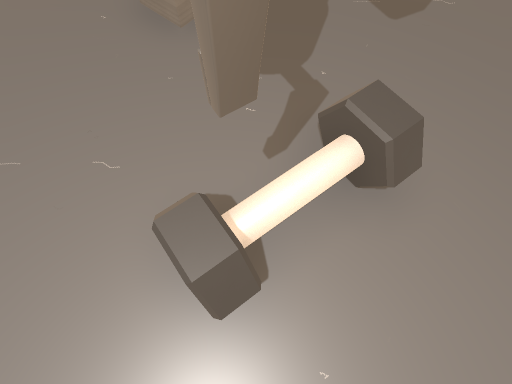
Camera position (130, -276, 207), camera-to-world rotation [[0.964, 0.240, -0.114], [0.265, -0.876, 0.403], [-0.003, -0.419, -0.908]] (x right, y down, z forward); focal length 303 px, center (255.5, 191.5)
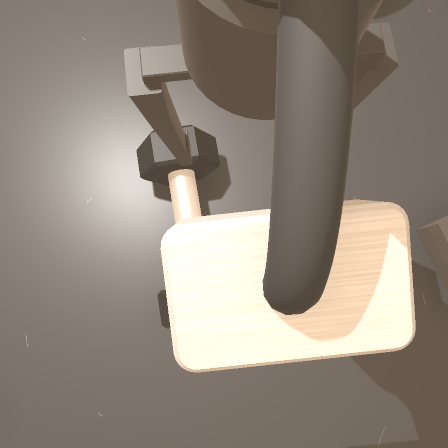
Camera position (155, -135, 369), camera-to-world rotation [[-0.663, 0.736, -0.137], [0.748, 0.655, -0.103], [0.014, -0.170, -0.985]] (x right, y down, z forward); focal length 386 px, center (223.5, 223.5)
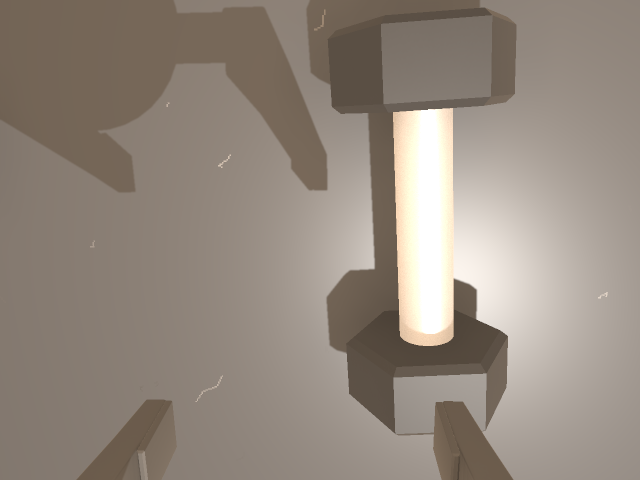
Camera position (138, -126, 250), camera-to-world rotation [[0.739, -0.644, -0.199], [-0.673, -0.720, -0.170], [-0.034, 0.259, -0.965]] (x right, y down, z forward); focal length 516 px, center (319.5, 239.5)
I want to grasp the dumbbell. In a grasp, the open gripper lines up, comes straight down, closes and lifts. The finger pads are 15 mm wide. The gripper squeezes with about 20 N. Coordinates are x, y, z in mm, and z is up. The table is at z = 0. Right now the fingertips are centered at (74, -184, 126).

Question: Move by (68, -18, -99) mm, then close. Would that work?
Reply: Yes.

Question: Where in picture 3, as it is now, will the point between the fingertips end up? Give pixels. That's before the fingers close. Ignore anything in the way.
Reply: (459, 225)

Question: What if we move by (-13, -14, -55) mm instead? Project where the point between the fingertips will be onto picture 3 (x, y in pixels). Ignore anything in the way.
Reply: (311, 381)

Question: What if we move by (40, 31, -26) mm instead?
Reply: (336, 225)

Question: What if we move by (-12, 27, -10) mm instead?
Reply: (213, 365)

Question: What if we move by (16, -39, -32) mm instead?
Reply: (421, 418)
